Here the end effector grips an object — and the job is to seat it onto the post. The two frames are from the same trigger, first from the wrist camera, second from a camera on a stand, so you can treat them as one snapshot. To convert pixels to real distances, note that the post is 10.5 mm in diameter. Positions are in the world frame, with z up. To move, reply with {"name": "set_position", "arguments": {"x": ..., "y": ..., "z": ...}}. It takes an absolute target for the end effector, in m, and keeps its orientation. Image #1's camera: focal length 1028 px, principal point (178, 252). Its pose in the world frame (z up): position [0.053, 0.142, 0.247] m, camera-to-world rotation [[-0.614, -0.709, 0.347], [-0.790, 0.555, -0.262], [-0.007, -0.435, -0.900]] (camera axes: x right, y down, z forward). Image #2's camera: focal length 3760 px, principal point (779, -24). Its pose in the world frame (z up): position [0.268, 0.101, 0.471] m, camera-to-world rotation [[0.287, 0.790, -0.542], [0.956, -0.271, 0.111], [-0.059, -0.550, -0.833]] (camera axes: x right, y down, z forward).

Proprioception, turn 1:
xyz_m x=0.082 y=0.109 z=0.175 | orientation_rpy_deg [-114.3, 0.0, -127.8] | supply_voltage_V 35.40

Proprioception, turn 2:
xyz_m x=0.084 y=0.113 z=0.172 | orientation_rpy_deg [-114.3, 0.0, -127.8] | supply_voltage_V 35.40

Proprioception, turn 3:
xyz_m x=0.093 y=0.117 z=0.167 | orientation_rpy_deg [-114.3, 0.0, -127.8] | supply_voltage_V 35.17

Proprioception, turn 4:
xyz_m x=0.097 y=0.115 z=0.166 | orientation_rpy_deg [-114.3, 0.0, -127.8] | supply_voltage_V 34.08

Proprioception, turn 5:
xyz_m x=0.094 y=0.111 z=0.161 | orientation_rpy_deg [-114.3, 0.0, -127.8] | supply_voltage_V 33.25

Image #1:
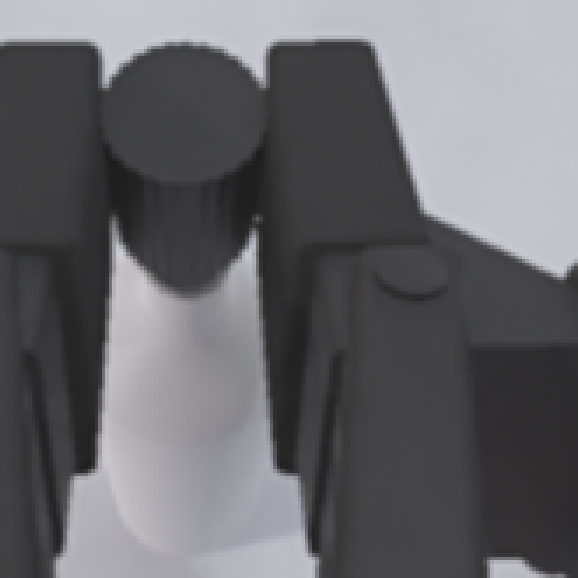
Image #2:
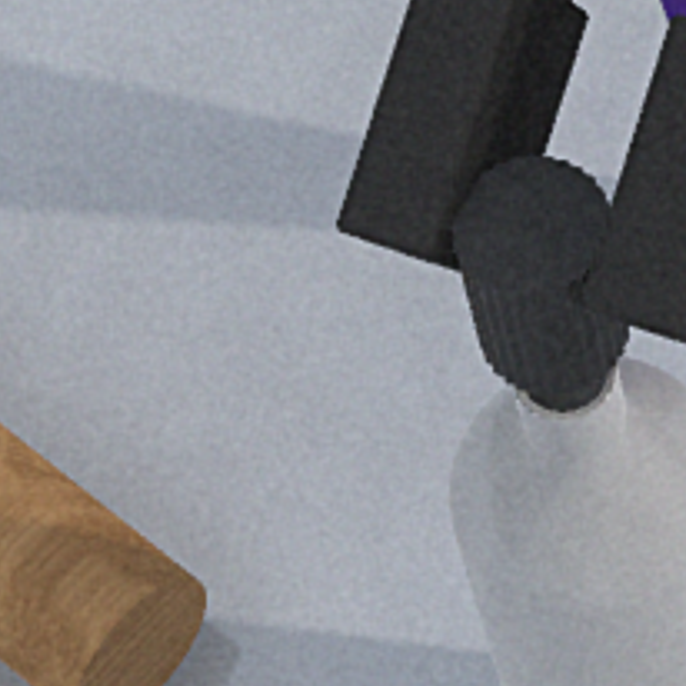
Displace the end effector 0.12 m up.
{"name": "set_position", "arguments": {"x": 0.094, "y": 0.111, "z": 0.281}}

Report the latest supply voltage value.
33.25 V

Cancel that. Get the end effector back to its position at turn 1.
{"name": "set_position", "arguments": {"x": 0.082, "y": 0.109, "z": 0.175}}
